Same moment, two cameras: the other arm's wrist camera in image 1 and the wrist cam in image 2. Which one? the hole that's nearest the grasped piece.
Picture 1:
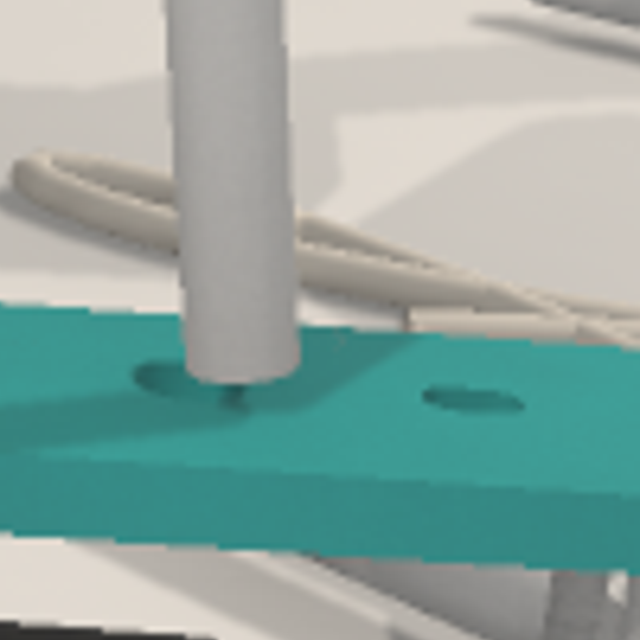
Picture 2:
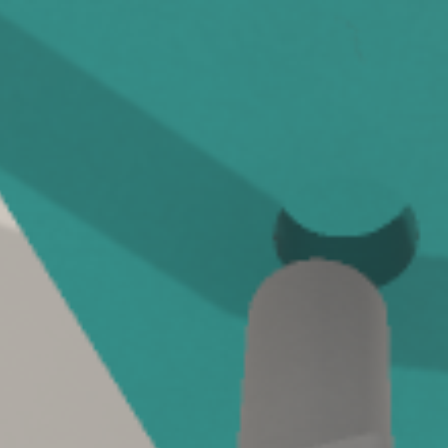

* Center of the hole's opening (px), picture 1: (188, 380)
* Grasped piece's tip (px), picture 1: (242, 365)
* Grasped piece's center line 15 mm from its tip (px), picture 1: (232, 171)
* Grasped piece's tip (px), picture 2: (317, 322)
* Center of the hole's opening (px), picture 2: (346, 236)
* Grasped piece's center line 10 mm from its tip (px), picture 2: (316, 401)
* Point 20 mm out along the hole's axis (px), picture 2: (355, 442)
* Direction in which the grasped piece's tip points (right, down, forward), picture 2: [0.05, -0.32, 0.95]
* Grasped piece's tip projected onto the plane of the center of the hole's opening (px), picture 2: (317, 295)
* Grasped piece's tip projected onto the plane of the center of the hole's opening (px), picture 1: (238, 400)
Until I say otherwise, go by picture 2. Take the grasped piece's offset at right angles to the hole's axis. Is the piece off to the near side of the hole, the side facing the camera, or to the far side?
far
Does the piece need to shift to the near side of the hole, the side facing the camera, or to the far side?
near
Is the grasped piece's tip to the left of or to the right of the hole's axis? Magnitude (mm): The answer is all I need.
2.0 mm left
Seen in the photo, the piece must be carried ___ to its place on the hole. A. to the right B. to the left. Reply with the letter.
A
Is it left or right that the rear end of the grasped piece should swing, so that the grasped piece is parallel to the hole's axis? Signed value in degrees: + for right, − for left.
1
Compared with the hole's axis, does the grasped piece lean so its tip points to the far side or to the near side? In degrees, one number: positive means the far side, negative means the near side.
9
